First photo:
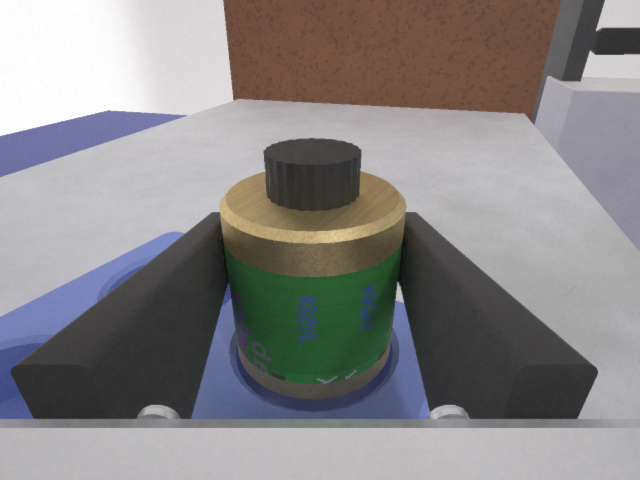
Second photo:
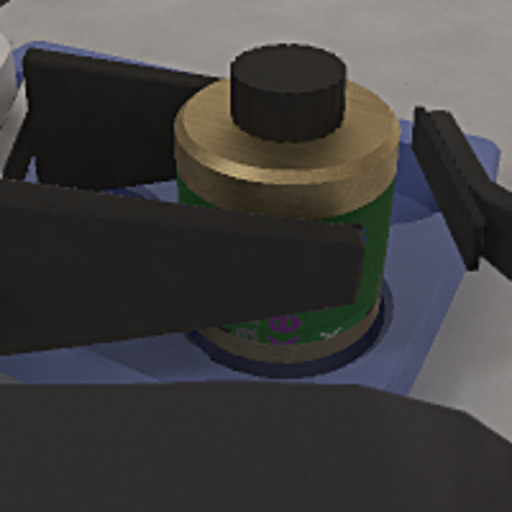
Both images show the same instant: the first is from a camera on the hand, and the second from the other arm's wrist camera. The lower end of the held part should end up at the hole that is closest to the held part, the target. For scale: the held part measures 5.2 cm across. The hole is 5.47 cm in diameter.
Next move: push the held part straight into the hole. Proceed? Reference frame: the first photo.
Yes. It's lined up and straight, so slide it straight in.
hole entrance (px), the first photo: [314, 340]
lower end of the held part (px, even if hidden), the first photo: [314, 340]
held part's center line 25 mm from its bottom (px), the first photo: [313, 281]
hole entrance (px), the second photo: [283, 299]
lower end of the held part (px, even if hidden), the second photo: [281, 298]
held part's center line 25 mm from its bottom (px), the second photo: [284, 222]
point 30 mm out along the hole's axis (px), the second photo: [287, 206]
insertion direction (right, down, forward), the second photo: [0.05, 0.88, 0.46]
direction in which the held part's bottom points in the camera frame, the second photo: [0.05, 0.88, 0.47]
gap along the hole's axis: 0.02 cm
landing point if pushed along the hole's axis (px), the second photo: [281, 298]
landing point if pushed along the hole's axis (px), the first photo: [314, 341]
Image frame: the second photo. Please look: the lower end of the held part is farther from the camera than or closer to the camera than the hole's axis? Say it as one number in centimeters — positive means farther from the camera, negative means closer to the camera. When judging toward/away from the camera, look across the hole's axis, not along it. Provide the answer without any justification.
0.00
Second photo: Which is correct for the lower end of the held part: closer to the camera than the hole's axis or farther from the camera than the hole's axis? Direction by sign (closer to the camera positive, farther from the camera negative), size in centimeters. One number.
0.00
